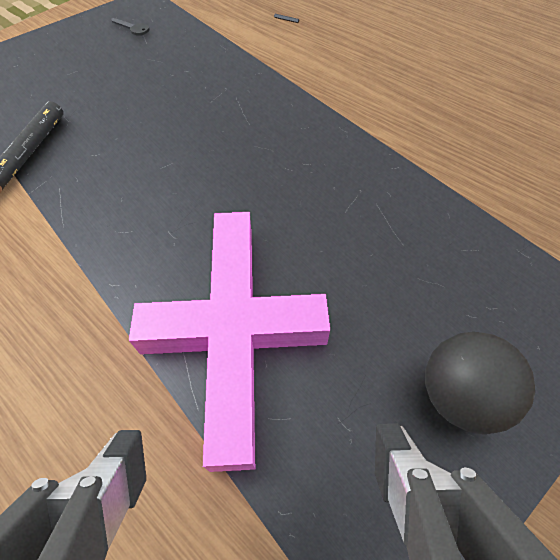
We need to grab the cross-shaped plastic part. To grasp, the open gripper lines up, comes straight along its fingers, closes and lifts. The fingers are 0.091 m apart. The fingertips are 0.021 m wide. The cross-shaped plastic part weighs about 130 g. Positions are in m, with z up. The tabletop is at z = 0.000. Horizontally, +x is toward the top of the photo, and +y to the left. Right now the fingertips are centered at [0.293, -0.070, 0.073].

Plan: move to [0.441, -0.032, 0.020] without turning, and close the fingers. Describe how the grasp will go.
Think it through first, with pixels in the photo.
Open fingertips: [149, 239] and [279, 236]
Their height above the table: 0.020 m
Way in: clear.
The fingers overlap it by 0.013 m from their tips.
Width at the pads: 0.027 m
Once gripped, the pads press on it about 10° from head-on.
Weight: about 130 g
Center of mass: [232, 324]
The pads can hold that.
Answer: It's held firmly, and lifts cleanly.

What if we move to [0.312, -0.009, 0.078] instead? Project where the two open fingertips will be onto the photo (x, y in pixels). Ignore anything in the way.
[1, 406] and [222, 400]

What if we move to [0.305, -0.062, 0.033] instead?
[155, 443] and [340, 438]

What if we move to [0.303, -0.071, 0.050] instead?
[165, 440] and [365, 435]

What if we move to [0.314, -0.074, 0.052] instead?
[173, 414] and [369, 409]

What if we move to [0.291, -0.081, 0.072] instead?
[170, 462] and [402, 457]

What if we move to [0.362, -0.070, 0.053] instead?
[178, 320] and [352, 316]

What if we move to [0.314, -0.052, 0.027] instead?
[142, 427] and [318, 423]
